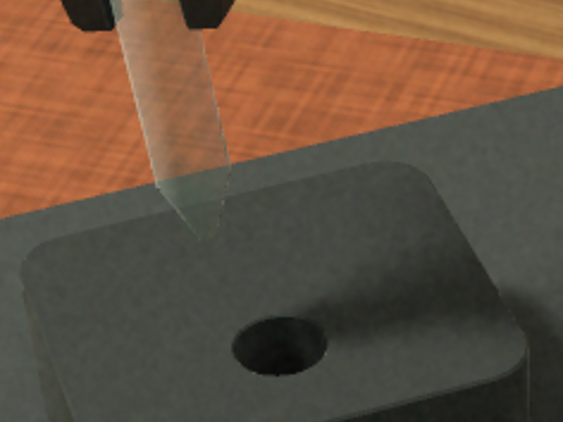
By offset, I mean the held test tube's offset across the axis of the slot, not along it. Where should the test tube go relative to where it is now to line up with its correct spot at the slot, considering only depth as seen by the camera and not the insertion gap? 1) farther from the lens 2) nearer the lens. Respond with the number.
2
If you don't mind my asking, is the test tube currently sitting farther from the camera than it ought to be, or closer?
farther
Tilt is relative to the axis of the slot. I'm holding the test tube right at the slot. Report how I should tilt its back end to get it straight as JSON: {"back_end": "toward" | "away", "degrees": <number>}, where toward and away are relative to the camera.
{"back_end": "toward", "degrees": 6}
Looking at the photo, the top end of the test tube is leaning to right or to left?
left
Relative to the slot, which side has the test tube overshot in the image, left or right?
Left
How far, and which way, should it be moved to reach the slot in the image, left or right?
11 mm right
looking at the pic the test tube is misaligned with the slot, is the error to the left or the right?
to the left
